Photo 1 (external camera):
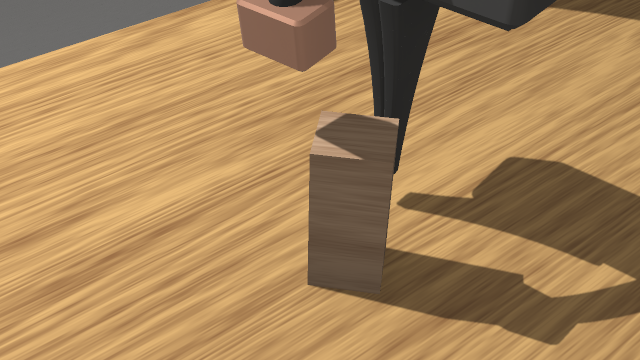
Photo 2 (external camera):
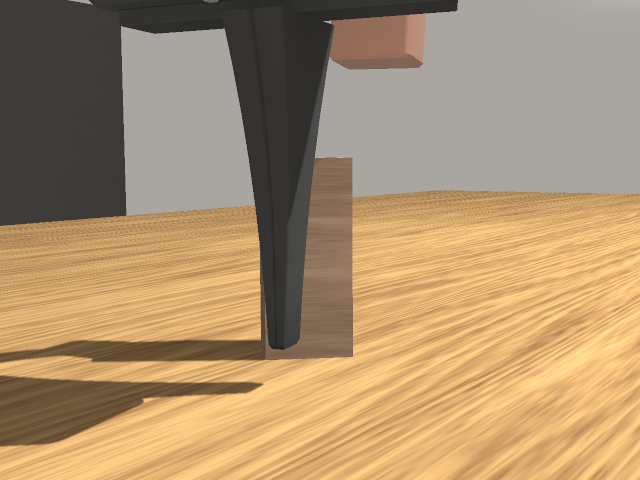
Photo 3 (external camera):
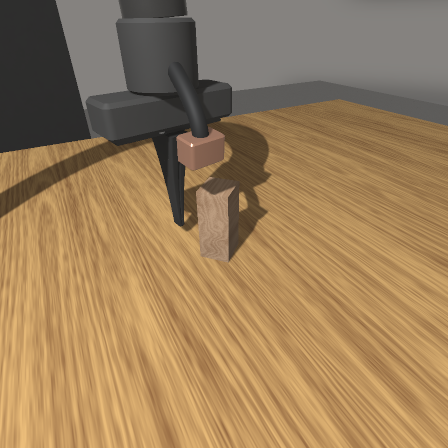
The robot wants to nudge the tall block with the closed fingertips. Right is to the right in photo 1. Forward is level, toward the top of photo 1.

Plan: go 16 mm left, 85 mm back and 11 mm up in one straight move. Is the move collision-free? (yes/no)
no
